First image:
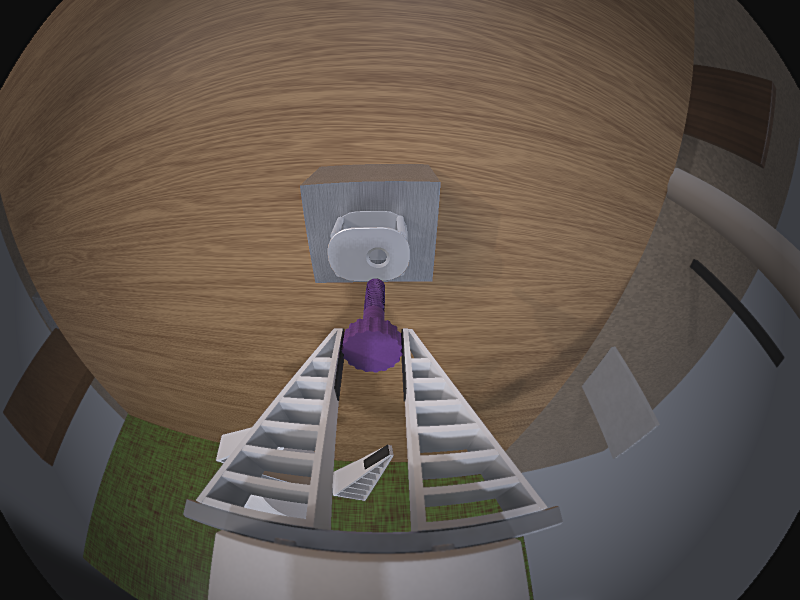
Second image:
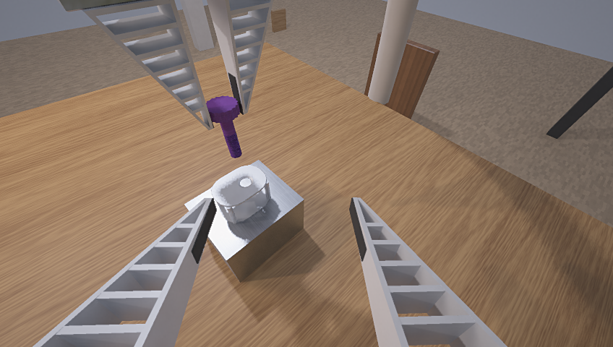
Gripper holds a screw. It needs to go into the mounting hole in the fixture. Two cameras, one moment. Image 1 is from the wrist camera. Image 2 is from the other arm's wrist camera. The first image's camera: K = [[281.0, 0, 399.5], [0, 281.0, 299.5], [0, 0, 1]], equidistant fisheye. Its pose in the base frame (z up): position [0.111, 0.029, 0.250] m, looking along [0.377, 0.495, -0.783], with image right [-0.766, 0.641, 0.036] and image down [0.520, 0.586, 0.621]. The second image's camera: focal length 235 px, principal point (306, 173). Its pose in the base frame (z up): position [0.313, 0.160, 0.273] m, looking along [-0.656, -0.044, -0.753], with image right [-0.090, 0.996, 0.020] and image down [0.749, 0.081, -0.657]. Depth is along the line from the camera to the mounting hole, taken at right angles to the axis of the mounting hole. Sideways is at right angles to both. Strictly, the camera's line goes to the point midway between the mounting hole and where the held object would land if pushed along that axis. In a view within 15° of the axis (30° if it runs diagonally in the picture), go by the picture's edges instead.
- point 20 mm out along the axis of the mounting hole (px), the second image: (241, 167)
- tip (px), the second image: (236, 154)
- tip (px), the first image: (375, 285)
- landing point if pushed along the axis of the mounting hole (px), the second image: (243, 180)
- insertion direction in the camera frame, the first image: [-0.04, -0.62, 0.78]
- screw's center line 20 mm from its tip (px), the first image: (374, 308)
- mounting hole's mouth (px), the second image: (245, 181)
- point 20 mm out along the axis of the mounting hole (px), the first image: (376, 275)
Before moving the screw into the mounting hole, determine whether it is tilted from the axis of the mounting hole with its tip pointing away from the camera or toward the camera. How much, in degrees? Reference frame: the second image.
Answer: toward, 3°
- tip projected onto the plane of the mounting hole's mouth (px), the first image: (377, 253)
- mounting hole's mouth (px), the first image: (377, 257)
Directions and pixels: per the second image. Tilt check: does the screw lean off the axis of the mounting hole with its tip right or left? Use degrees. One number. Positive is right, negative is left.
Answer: 1
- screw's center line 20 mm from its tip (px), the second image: (230, 136)
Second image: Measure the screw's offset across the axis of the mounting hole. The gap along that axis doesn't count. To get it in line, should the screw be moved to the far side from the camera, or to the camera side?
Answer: To the camera side, 2.6 mm.
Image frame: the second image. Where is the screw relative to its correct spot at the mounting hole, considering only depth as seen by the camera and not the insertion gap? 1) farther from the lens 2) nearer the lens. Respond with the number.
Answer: 1
